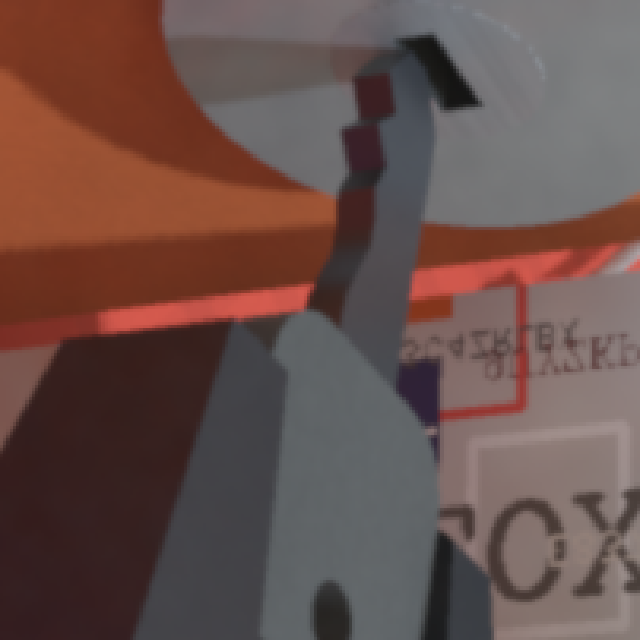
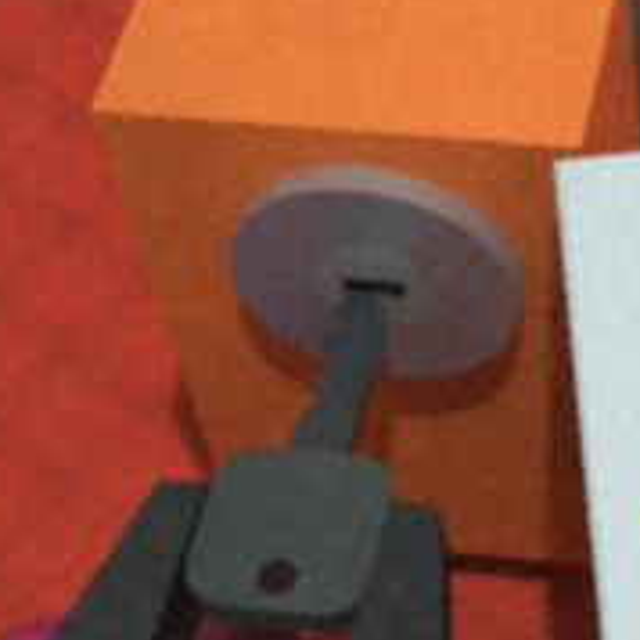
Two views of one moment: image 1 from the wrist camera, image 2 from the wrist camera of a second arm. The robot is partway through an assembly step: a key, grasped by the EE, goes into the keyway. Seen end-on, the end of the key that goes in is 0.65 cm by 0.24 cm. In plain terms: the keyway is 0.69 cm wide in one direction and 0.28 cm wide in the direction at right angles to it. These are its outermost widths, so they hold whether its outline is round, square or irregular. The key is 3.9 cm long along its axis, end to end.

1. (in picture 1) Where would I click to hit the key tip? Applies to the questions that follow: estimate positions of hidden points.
(400, 64)

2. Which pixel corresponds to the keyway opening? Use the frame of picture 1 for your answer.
(438, 73)

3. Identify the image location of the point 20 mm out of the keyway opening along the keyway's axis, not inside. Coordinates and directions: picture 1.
(390, 363)

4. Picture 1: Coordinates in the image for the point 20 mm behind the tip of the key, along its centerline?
(348, 356)

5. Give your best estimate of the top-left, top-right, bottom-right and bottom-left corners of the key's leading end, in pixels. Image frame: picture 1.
(374, 56), (411, 50), (426, 71), (389, 77)

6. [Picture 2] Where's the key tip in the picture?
(363, 298)

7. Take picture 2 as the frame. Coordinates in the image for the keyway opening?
(374, 288)

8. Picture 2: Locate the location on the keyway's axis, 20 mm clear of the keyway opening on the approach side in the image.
(330, 442)

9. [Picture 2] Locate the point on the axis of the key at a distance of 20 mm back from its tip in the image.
(319, 452)

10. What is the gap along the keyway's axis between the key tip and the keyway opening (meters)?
0.0002

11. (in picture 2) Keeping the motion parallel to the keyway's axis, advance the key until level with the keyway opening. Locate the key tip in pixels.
(363, 297)

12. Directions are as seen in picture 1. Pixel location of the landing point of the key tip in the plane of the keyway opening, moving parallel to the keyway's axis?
(400, 62)

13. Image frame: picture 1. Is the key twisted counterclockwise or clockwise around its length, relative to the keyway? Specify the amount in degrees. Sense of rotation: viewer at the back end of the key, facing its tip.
0 degrees

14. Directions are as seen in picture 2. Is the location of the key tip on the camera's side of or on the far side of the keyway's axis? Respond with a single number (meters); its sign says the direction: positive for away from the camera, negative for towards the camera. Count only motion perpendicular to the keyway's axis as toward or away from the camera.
0.0021

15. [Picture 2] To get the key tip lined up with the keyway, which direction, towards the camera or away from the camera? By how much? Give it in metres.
0.0021 m towards
